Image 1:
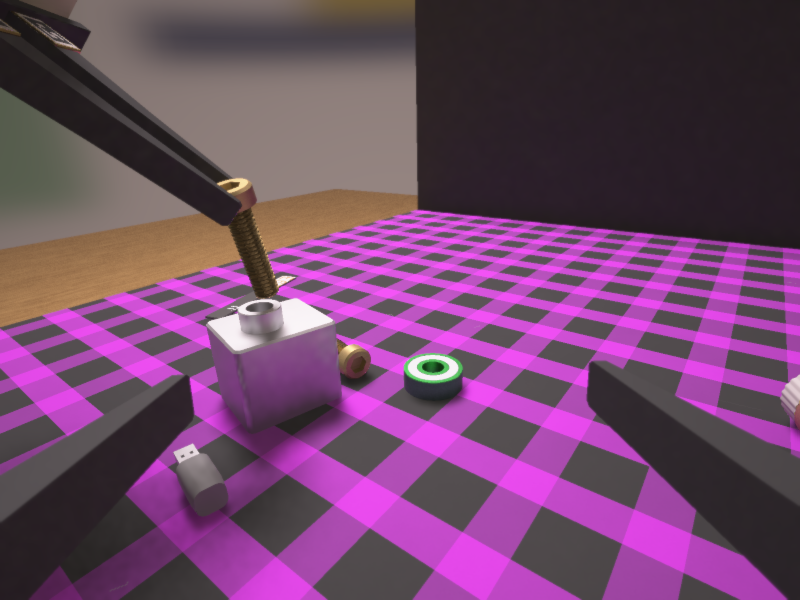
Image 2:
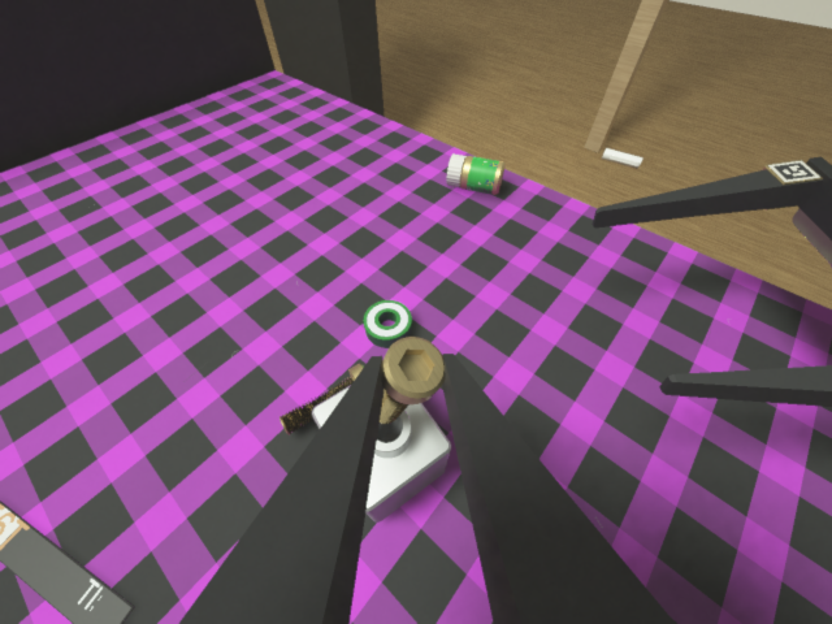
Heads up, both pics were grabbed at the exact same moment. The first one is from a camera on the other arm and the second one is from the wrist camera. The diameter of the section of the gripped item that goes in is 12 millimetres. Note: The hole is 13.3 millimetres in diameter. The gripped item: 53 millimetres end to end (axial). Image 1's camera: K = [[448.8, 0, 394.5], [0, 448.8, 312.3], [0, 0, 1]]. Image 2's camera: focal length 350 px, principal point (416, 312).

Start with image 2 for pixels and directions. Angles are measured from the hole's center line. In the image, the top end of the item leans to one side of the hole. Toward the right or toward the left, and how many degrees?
Toward the right, 12°
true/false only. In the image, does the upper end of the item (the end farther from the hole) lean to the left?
false
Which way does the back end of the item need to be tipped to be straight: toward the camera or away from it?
The back end needs to be tipped away from the camera.
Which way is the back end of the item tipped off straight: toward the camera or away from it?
The back end is tipped toward the camera.
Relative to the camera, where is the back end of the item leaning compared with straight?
Toward the camera
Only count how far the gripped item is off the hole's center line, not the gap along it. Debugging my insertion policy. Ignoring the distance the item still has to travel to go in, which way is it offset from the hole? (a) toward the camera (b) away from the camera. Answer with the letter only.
b
